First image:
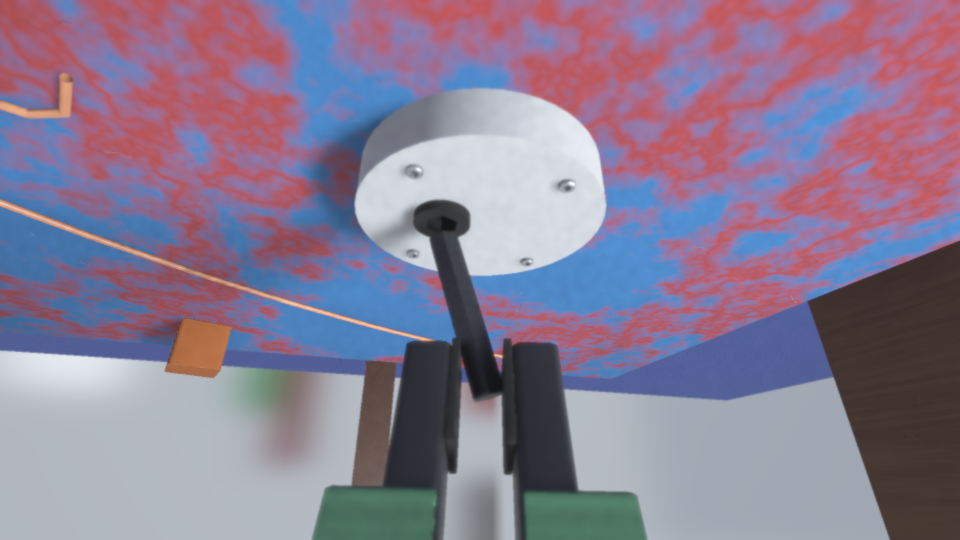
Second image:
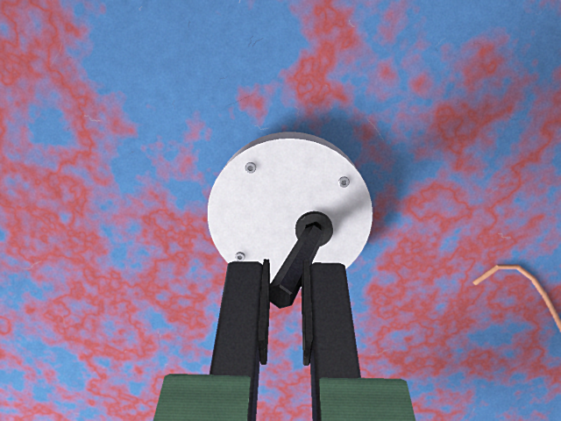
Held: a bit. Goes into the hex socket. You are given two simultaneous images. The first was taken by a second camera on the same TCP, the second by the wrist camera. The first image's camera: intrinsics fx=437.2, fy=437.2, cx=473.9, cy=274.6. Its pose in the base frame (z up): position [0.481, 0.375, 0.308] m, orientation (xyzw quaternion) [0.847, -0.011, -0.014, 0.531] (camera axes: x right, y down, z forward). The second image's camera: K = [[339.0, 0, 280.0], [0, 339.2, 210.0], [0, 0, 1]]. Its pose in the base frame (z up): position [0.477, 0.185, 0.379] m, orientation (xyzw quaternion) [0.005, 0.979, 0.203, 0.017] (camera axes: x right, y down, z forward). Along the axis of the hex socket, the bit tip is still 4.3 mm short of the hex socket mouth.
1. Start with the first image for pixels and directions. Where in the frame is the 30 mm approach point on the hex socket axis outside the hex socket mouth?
(437, 314)
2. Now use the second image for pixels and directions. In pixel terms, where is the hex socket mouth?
(314, 231)
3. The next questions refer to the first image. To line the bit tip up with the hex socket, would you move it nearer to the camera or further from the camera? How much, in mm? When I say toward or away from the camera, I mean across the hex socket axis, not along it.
0.4 mm nearer
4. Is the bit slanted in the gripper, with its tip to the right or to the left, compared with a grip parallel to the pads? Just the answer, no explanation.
Left
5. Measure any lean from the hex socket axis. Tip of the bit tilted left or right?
Left
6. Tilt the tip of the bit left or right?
Right
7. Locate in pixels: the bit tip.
(442, 237)
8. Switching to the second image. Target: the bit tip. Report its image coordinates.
(313, 234)
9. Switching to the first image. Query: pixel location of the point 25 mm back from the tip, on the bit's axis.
(464, 310)
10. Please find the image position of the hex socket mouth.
(441, 224)
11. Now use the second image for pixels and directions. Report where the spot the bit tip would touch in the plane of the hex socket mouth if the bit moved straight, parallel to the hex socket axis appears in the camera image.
(313, 230)
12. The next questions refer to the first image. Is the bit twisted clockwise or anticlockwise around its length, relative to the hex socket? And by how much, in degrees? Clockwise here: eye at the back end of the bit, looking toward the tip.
8 degrees anticlockwise
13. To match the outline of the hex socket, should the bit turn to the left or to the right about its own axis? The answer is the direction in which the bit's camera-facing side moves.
Right
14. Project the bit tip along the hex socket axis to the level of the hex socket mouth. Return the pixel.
(443, 225)
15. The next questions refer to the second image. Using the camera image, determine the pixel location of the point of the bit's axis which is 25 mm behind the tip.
(299, 260)
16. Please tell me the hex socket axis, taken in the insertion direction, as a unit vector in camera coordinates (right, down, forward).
[0.03, -0.40, 0.92]
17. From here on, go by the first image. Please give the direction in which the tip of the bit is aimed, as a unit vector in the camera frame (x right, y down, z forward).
[-0.27, -0.87, 0.40]
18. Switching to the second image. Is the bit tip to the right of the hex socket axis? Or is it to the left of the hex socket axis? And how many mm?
0.4 mm left
